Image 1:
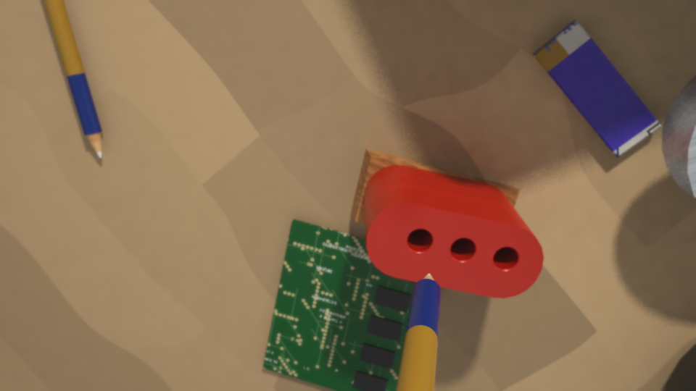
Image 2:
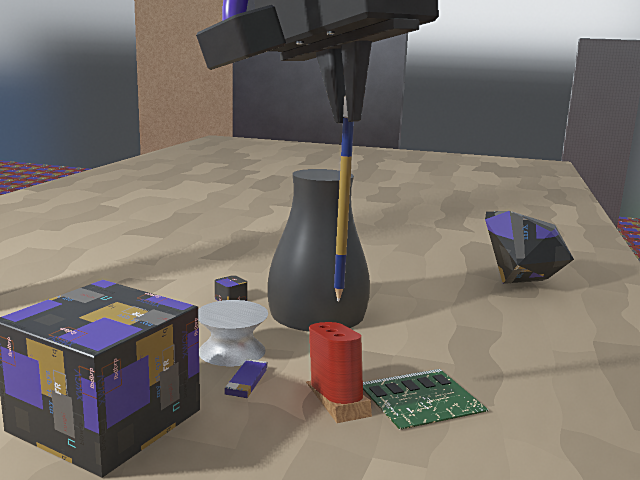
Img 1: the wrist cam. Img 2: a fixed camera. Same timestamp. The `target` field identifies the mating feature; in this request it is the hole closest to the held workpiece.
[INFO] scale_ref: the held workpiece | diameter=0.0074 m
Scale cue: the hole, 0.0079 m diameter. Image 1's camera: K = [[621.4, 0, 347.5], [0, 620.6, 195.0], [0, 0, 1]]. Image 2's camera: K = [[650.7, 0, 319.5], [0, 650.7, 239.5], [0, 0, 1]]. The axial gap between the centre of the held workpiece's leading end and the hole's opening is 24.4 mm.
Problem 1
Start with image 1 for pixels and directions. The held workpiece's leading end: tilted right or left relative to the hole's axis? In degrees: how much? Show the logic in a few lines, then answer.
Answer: Leading end at [429, 274]
50 mm back along its center line: [416, 376]
If it were straight, that would be at [457, 382]
The difference has a component of 37.9 px left
At about 4.92 px/mm, that's 37.9 / 4.92 = 7.7 mm
Its rear end leans asin(7.7 / 50) = 9° that way, so its leading end points right
Final answer: right, 9°
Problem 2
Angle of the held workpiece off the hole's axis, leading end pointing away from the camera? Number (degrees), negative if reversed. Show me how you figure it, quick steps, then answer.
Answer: Leading end at [429, 274]
50 mm back along its center line: [416, 376]
If it were straight, that would be at [457, 382]
The difference has a component of 13.6 px towards the camera
At about 4.19 px/mm, that's 13.6 / 4.19 = 3.2 mm
Its rear end leans asin(3.2 / 50) = 4° that way, so its leading end points away from the camera
Final answer: 4
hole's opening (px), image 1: [420, 241]
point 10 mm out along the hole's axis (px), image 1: [423, 253]
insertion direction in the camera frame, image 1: [0.01, -0.32, 0.95]
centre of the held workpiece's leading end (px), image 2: [338, 301]
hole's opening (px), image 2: [339, 335]
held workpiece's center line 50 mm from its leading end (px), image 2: [342, 233]
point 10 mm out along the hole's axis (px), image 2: [339, 321]
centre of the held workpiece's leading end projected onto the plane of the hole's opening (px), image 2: [339, 334]
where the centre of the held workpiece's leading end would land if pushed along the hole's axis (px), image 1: [420, 241]
